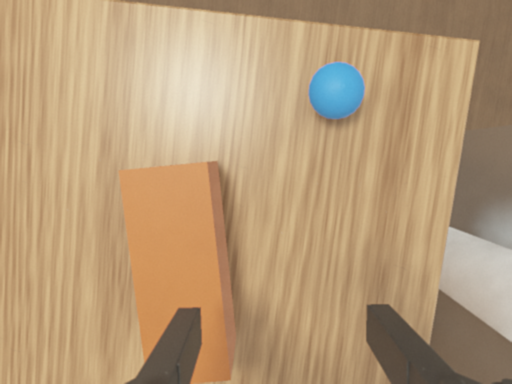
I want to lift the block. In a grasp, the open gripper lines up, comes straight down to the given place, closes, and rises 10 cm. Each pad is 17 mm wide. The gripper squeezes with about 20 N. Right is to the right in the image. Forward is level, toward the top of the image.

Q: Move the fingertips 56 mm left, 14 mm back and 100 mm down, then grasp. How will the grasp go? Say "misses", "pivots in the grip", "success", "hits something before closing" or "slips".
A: success

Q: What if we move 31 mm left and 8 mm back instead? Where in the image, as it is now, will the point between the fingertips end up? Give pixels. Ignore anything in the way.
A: (213, 340)
